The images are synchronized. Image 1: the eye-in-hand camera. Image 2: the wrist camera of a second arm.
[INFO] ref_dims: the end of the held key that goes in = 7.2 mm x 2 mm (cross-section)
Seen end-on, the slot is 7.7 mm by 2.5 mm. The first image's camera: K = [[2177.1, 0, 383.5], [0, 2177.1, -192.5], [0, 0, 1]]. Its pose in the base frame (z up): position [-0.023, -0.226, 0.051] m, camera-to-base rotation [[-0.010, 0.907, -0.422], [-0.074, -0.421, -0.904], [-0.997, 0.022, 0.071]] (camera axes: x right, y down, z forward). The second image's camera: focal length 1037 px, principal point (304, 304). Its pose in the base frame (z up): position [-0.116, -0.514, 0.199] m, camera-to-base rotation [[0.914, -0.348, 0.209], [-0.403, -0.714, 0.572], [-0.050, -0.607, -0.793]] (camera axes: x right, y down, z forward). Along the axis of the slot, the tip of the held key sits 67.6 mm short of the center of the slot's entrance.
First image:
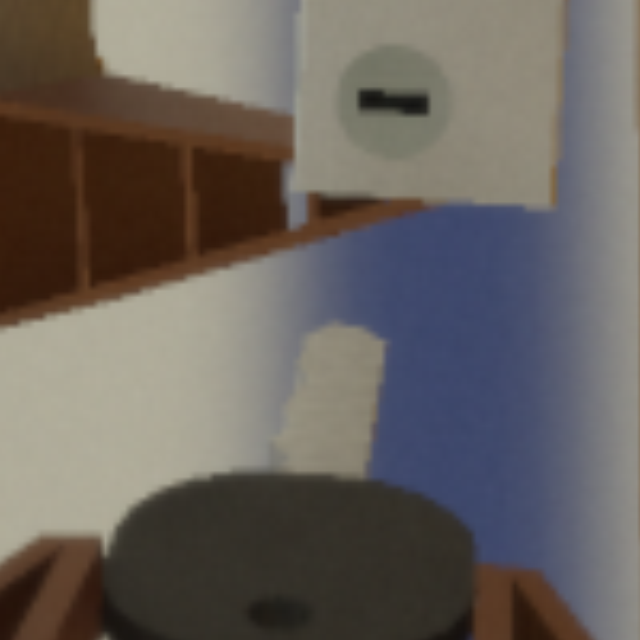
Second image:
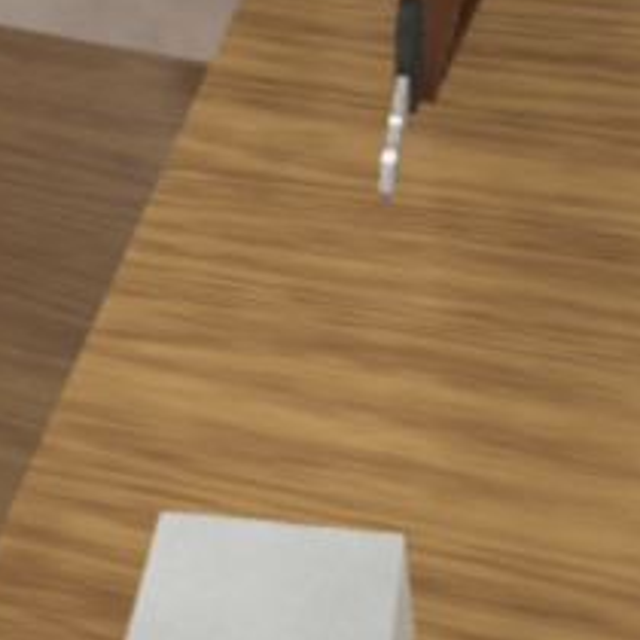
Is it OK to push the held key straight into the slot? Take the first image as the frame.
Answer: Yes. It's lined up and straight, so slide it straight in.
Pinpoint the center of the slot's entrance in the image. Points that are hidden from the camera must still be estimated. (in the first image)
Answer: (393, 102)
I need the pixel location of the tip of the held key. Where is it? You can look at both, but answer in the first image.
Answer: (343, 336)
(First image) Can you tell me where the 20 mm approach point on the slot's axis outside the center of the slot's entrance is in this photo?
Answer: (382, 157)
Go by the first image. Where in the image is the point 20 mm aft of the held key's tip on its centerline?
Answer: (320, 444)
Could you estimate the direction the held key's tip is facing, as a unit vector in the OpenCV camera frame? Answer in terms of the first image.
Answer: [0.07, -0.15, 0.99]
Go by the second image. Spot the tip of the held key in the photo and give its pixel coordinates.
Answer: (385, 196)
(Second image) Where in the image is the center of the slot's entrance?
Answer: (324, 561)
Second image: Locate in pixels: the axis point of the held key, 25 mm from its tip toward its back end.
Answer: (401, 99)
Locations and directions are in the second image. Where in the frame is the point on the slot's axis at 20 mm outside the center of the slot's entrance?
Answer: (345, 432)
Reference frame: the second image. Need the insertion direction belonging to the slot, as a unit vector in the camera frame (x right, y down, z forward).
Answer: [-0.17, 0.79, -0.59]
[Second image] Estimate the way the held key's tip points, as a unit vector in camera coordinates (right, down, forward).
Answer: [-0.17, 0.79, -0.59]
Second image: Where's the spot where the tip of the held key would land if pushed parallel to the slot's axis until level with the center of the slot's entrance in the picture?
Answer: (324, 561)
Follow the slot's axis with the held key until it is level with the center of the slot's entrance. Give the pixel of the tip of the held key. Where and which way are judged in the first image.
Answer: (393, 102)
